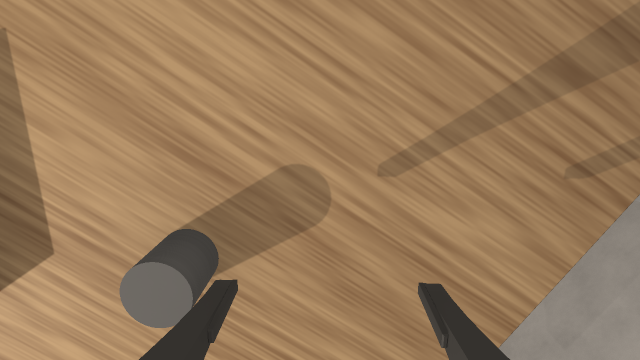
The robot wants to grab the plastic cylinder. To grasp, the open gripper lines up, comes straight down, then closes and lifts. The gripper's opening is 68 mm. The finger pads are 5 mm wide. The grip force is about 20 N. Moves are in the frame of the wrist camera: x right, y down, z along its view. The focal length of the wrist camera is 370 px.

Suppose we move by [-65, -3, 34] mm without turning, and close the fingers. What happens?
It's held firmly, and lifts cleanly.

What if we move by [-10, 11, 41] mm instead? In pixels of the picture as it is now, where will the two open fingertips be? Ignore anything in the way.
[237, 283] and [376, 286]

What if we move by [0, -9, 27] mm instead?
[251, 246] and [401, 249]
